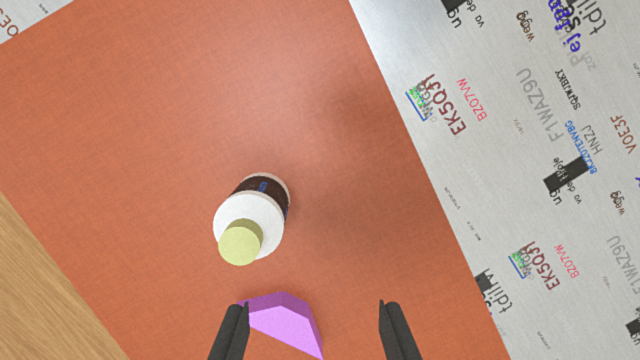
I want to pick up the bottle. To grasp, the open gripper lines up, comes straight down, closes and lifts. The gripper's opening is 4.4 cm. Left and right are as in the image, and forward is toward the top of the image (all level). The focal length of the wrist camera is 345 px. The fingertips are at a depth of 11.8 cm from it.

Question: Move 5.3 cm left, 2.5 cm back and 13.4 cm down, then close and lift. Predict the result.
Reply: It's held firmly, and lifts cleanly.
